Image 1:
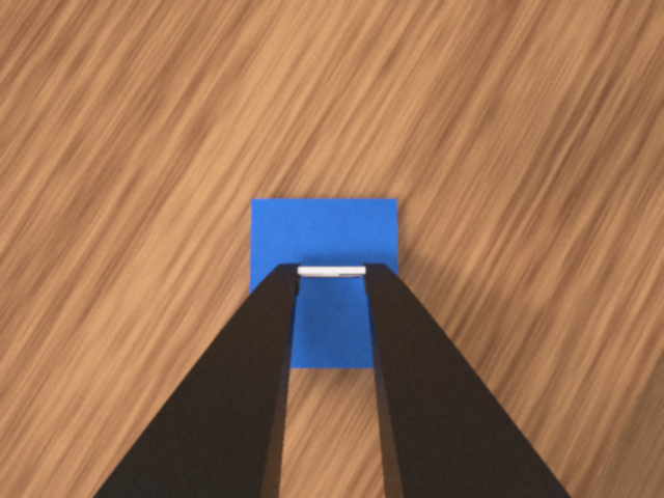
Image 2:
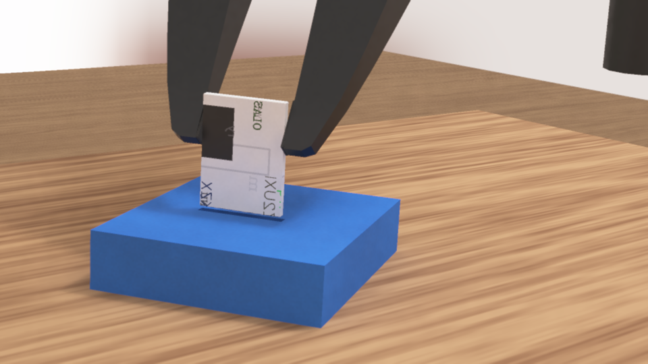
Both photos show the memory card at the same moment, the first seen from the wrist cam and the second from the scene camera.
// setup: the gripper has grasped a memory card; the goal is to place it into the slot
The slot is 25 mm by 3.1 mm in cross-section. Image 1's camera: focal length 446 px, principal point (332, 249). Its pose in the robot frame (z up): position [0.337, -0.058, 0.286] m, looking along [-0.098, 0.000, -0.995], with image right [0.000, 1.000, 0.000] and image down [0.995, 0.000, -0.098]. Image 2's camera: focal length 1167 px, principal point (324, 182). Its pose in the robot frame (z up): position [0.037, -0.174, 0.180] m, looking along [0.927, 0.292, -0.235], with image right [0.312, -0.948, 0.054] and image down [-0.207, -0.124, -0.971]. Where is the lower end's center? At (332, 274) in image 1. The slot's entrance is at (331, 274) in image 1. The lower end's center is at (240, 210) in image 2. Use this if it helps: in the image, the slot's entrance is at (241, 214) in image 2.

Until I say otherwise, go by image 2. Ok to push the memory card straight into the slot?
Yes. It's lined up and straight, so slide it straight in.
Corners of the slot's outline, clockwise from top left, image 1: (303, 270), (360, 270), (360, 277), (303, 277)
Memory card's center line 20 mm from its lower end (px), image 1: (332, 271)
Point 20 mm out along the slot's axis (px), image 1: (331, 272)
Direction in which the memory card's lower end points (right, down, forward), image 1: [0.00, 0.10, 0.99]
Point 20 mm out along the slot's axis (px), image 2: (243, 144)
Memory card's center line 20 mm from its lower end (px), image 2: (243, 140)
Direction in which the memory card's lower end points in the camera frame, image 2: [-0.06, 0.97, 0.24]
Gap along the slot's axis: 1 mm
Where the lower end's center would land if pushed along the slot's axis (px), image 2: (240, 214)
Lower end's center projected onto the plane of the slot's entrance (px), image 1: (332, 274)
